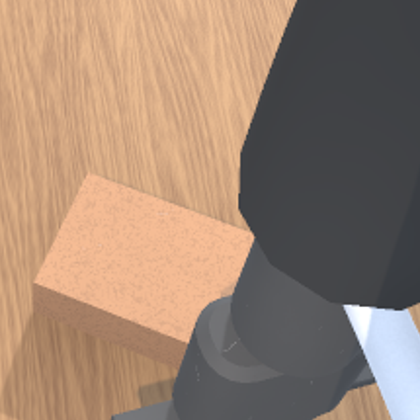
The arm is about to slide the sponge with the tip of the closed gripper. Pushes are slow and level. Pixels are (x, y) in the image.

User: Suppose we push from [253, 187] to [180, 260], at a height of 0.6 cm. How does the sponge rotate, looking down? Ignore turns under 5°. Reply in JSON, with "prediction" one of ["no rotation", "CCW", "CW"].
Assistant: {"prediction": "no rotation"}
